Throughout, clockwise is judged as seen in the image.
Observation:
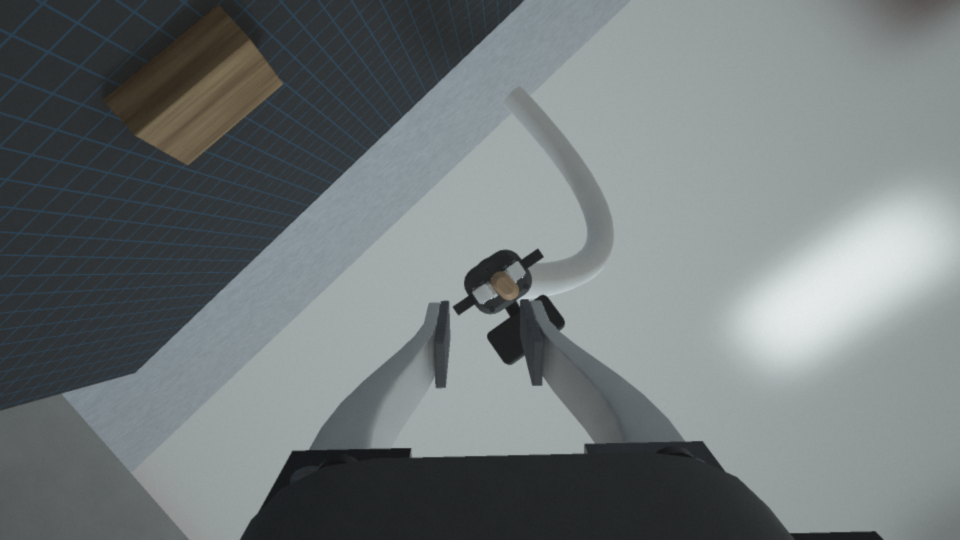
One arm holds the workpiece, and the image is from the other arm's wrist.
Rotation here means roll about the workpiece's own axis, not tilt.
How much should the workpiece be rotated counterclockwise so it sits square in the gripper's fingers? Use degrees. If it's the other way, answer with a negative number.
-8
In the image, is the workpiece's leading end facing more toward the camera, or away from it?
Toward
